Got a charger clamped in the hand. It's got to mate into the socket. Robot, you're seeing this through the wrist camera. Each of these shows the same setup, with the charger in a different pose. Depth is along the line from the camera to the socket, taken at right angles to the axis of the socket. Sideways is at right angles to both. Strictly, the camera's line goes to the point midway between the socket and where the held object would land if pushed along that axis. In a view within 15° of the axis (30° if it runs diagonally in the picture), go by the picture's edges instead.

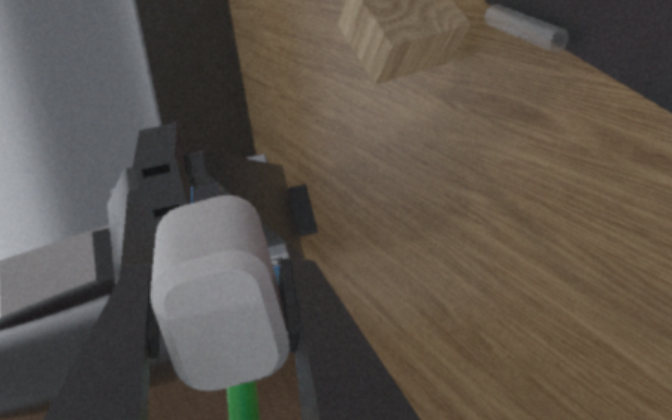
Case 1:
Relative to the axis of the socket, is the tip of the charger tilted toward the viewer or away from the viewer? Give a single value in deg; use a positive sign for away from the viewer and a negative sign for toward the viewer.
0.0
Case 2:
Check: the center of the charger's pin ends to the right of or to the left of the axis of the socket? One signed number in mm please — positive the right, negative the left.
13.2
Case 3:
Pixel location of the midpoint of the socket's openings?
x=162, y=191

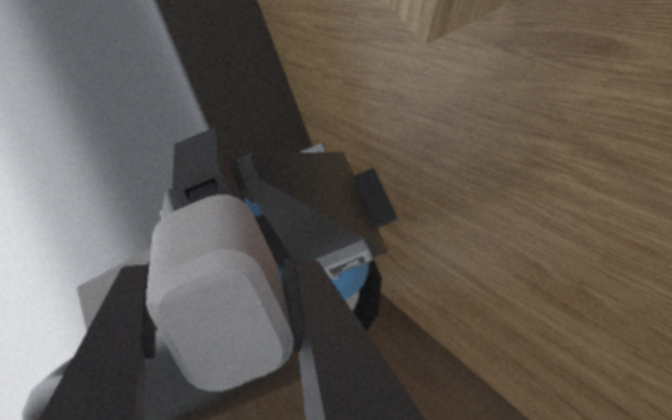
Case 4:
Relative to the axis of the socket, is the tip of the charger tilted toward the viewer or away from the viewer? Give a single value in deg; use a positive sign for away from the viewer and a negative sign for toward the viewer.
0.0
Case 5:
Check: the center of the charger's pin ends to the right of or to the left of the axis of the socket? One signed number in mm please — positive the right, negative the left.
0.4
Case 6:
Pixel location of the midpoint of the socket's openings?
x=212, y=211

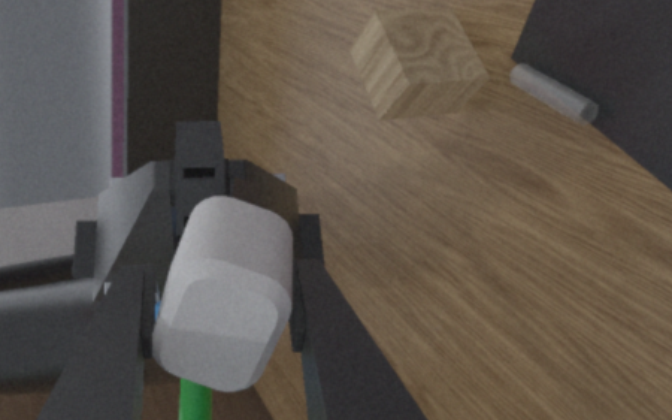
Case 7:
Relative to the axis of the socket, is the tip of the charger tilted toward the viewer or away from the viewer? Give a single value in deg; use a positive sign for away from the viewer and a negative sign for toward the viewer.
-3.7
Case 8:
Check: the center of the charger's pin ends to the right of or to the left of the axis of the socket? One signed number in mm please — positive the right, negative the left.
8.7
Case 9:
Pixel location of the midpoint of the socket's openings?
x=200, y=197

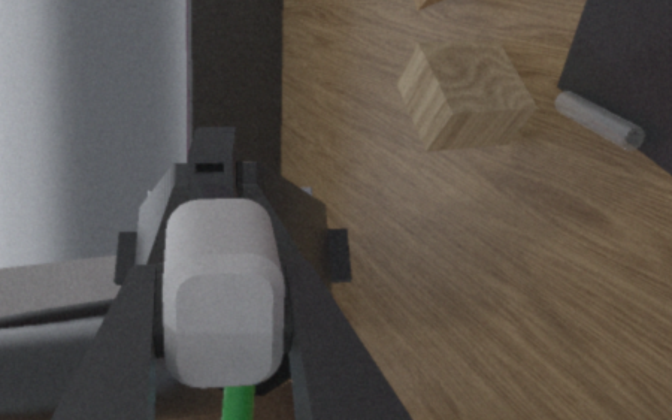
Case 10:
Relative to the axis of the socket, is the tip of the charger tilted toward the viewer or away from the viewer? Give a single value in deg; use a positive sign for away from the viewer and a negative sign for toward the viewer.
-3.5
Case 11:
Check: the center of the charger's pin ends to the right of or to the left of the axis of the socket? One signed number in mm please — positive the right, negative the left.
2.1
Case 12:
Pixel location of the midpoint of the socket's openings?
x=211, y=191

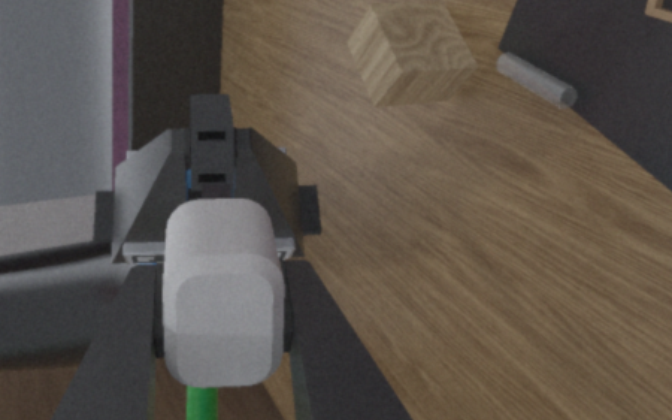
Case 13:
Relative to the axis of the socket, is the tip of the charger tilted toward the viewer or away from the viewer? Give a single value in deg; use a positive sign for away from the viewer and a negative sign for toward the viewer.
0.0
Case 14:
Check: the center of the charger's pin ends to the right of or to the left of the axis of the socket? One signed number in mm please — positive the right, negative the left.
0.0
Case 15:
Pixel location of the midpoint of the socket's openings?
x=212, y=157

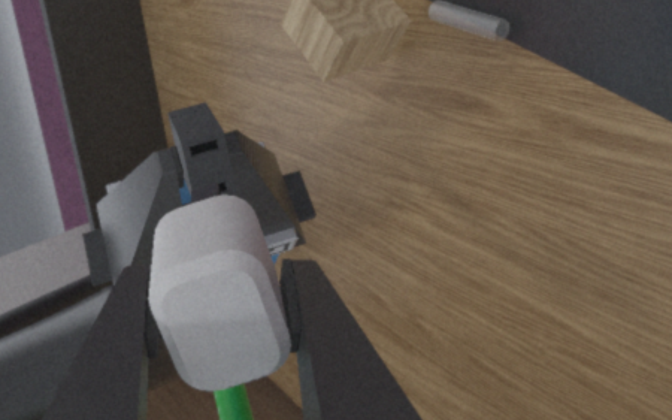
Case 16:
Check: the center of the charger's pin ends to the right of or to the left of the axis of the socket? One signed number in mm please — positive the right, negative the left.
-3.4
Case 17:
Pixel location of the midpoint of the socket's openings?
x=209, y=169

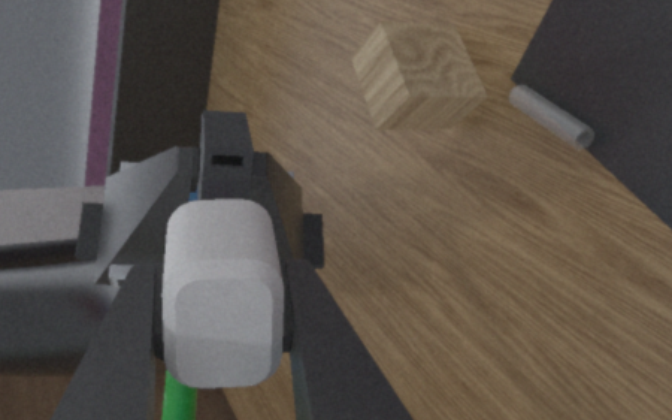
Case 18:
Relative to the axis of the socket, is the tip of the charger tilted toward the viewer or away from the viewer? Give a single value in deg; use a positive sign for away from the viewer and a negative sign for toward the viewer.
-2.2
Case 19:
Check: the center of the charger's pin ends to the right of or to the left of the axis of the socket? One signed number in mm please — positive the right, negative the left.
-2.4
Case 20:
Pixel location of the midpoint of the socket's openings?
x=225, y=185

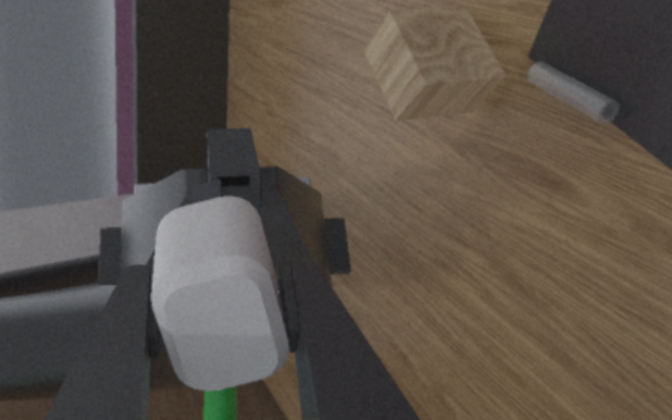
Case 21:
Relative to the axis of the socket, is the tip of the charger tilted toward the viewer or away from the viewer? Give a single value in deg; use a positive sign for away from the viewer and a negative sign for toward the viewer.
-2.2
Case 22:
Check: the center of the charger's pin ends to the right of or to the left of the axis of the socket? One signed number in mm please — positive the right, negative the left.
-4.9
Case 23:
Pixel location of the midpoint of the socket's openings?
x=235, y=206
